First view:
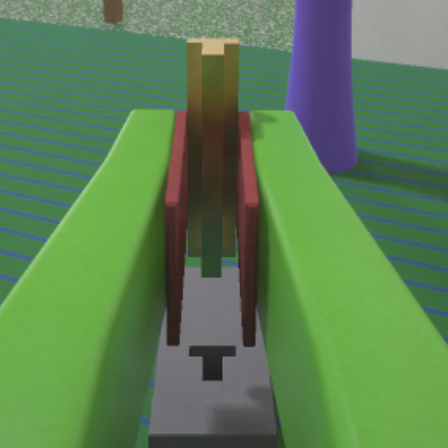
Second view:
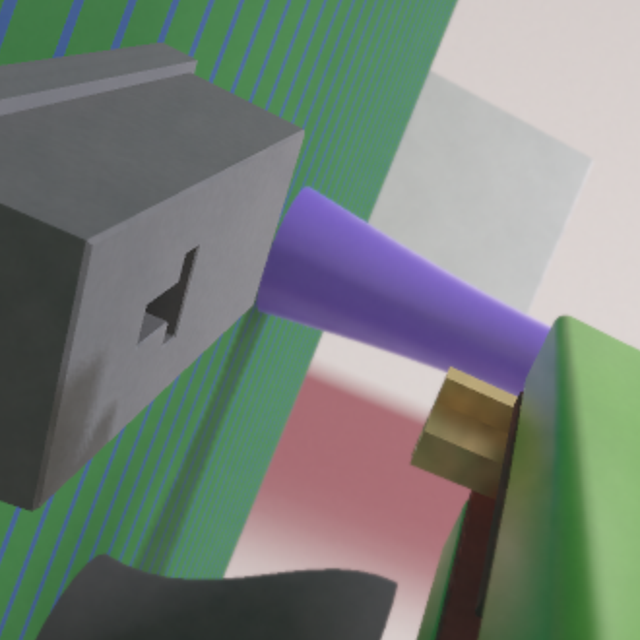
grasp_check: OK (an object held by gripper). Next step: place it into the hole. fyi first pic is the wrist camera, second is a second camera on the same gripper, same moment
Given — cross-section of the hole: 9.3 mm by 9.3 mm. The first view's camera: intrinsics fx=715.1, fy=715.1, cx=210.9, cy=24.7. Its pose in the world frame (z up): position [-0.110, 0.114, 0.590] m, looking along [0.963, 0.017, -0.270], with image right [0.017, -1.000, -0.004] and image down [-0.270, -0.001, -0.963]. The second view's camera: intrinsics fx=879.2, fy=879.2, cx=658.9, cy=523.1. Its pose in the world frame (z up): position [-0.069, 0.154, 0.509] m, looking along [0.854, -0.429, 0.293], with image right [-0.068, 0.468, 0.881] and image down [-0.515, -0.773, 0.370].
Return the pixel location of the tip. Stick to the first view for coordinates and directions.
[211, 262]

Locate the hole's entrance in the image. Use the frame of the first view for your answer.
[212, 362]

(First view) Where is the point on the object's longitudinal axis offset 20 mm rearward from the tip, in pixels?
[212, 165]

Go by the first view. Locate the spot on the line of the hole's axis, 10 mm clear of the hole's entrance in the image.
[212, 319]

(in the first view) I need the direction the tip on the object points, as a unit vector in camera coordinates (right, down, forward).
[-0.01, 0.96, 0.27]

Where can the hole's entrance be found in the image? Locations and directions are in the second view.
[165, 308]

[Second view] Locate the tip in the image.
[425, 425]

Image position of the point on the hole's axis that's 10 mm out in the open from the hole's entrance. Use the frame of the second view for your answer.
[282, 358]

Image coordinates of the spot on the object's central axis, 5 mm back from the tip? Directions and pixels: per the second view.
[475, 447]

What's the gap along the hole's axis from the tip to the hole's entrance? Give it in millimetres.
23.6 mm

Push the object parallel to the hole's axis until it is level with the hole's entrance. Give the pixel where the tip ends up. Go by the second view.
[158, 313]

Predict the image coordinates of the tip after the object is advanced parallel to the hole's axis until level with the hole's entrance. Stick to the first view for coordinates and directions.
[212, 368]

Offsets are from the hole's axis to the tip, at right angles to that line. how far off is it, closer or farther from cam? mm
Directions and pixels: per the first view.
closer, 1.6 mm

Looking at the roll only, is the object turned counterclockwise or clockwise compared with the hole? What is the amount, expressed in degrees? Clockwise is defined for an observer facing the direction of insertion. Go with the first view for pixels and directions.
0°
